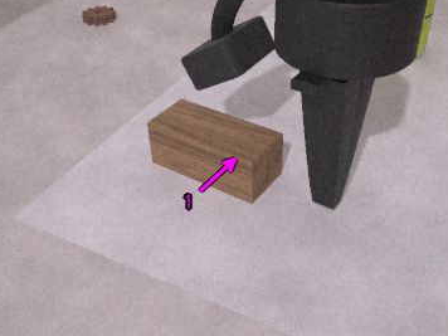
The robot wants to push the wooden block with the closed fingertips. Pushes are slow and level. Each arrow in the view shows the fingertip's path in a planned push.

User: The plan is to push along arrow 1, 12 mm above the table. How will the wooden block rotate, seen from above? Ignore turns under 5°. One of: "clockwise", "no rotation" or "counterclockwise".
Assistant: counterclockwise
